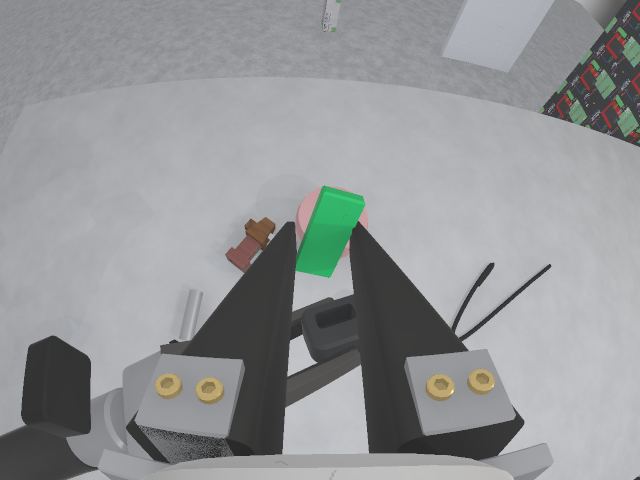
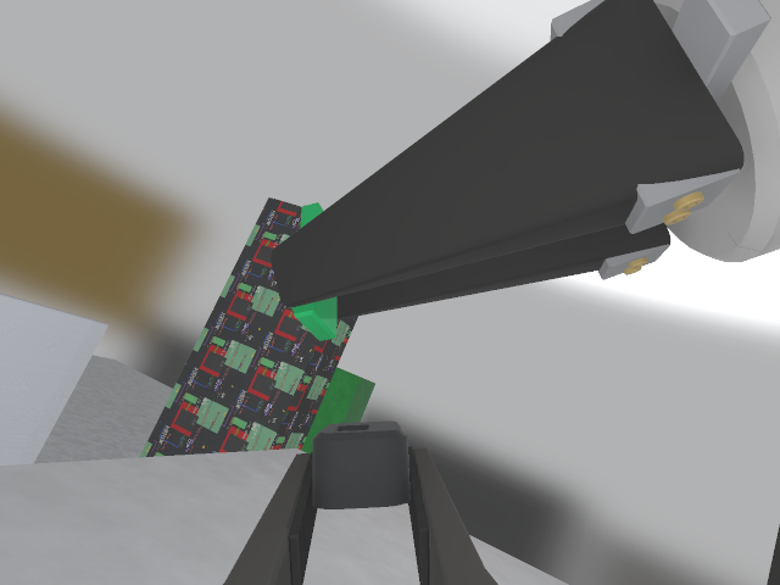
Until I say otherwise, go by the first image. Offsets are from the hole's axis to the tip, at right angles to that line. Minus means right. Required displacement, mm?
-11 mm

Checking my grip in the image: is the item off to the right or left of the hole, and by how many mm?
Left, 11 mm

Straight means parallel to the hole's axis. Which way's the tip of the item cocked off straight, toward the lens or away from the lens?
Toward

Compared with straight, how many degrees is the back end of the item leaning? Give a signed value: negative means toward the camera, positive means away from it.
+7°

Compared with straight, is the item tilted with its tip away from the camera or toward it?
It's tilted with its tip toward the camera.

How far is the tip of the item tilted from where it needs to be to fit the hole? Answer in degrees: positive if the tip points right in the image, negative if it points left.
-19°

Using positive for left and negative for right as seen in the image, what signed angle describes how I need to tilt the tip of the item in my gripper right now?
-19°

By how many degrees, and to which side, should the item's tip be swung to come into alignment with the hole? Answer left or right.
19 degrees, right

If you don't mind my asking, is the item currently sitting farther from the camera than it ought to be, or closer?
farther

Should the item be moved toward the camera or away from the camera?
toward the camera

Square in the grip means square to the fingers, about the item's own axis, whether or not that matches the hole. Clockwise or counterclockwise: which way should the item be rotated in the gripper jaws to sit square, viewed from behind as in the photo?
Clockwise

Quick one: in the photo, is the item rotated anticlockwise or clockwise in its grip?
It's rotated anticlockwise in its grip.

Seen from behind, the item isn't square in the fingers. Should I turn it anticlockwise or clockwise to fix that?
clockwise

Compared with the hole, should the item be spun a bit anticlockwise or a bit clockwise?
anticlockwise

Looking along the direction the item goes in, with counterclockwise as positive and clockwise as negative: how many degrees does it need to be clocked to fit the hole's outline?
18°
